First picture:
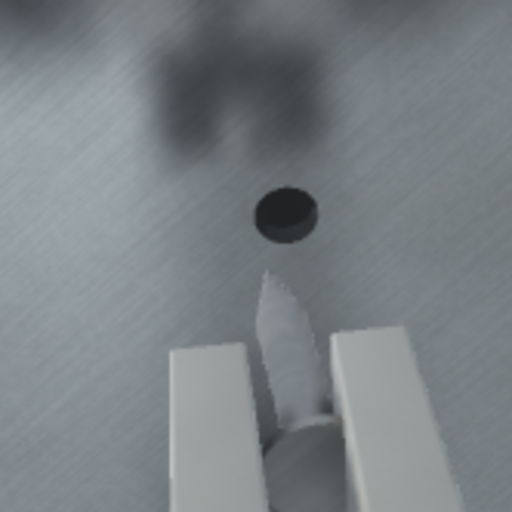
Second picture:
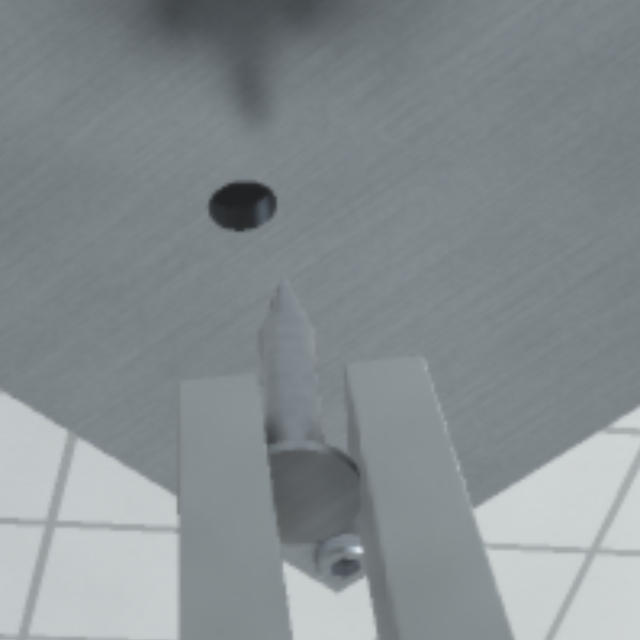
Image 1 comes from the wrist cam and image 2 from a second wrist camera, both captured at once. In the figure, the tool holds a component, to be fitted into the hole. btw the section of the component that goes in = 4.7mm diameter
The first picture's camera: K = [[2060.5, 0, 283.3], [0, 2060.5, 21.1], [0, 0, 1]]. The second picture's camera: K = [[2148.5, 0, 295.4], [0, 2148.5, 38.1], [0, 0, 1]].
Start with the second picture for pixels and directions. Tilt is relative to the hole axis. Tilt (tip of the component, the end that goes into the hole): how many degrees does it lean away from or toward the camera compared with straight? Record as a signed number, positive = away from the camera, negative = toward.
6.9°
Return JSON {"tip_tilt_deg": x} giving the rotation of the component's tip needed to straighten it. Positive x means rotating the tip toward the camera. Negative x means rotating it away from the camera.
{"tip_tilt_deg": 6.9}
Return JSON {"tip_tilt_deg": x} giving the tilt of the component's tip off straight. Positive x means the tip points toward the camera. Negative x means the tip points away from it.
{"tip_tilt_deg": -6.9}
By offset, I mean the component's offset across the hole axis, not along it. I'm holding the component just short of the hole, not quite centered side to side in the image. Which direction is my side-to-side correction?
Leftward.
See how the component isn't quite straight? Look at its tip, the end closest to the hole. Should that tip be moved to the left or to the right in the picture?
Left
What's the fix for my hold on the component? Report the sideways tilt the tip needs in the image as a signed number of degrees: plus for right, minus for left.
-3.1°
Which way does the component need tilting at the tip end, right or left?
Left
